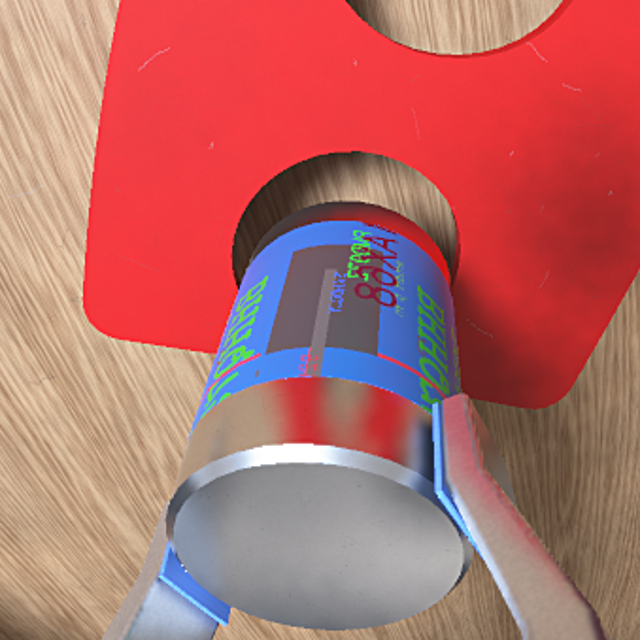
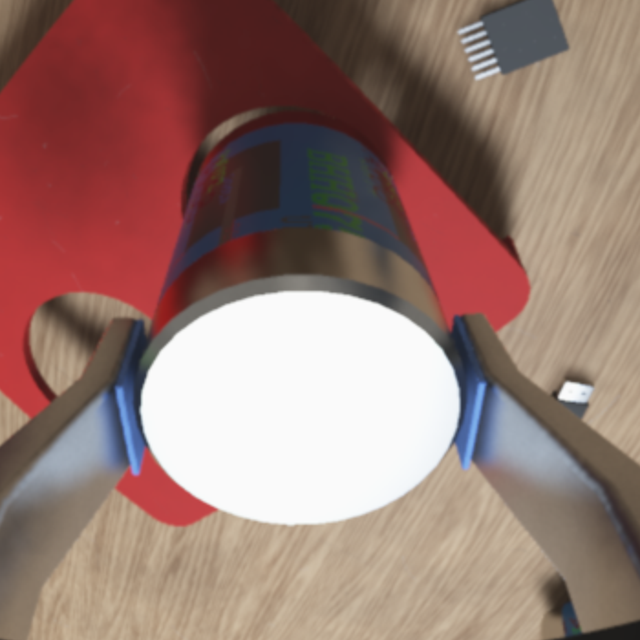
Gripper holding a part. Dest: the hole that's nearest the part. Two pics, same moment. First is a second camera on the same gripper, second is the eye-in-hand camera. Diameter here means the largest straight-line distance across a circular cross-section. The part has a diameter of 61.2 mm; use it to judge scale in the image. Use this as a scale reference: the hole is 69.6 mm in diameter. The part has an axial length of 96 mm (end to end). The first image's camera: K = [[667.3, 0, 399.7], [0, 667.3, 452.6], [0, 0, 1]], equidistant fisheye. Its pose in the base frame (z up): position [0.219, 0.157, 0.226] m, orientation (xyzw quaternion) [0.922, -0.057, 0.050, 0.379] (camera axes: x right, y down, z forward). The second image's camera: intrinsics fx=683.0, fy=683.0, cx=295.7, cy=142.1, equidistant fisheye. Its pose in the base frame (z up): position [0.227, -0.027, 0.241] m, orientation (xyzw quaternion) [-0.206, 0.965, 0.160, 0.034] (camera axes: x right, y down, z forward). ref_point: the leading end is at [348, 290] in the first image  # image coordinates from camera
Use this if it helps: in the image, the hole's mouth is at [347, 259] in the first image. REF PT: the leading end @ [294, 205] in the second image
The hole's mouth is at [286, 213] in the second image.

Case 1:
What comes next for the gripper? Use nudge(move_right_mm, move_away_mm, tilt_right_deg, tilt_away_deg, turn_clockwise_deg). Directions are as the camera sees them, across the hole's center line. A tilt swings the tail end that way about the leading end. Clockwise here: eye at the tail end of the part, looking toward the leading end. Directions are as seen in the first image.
nudge(1.0, -6.5, 8, -1, 0)
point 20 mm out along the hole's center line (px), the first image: [352, 292]
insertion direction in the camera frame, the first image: [-0.14, -0.69, 0.71]
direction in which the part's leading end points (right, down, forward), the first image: [0.01, -0.73, 0.69]
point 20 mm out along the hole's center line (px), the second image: [277, 240]
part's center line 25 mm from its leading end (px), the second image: [295, 244]
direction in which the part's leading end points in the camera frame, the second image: [-0.01, -0.33, 0.94]
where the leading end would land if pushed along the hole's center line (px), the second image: [297, 197]
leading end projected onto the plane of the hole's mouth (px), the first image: [346, 278]

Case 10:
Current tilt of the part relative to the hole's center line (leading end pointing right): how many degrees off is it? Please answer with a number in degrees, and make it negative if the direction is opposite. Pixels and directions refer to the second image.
-8

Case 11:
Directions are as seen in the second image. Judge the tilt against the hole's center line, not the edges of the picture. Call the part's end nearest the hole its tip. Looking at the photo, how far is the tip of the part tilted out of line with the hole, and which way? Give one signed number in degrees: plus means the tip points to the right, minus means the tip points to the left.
-8°
